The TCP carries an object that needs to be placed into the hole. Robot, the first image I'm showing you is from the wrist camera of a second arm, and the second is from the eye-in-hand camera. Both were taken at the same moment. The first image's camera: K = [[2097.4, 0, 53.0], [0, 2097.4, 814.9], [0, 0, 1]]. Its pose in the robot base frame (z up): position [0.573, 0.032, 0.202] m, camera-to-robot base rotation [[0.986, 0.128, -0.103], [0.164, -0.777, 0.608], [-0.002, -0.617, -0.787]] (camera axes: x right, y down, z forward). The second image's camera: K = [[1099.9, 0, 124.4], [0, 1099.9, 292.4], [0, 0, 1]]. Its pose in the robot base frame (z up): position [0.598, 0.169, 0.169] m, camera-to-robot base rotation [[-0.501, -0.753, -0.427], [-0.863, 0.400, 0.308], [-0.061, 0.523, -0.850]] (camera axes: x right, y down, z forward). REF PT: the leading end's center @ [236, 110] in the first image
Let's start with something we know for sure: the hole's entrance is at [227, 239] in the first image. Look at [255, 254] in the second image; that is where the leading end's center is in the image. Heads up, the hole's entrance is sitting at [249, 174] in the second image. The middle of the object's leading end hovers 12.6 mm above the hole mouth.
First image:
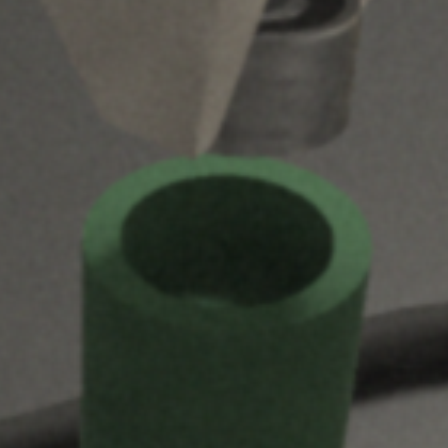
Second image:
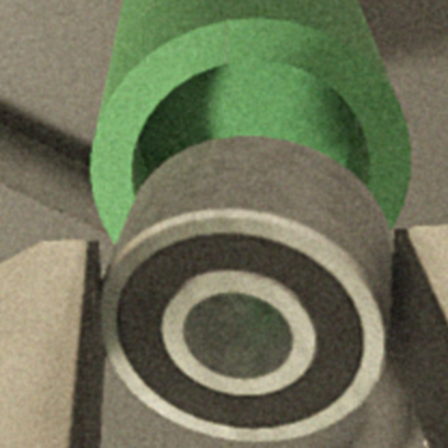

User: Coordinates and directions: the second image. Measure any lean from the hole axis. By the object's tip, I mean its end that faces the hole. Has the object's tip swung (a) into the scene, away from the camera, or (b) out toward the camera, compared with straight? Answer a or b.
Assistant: b

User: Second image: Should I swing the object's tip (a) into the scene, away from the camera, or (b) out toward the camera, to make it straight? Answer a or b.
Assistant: a

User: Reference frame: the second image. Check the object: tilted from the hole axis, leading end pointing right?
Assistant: yes

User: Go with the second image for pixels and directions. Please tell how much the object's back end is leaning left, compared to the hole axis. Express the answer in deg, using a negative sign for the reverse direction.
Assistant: 10
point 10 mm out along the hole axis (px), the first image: [234, 137]
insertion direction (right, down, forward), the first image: [0.00, 0.62, 0.79]
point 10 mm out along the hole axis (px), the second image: [254, 235]
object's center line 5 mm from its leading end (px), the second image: [246, 297]
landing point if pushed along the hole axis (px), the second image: [249, 174]
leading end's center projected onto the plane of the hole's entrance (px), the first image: [227, 239]
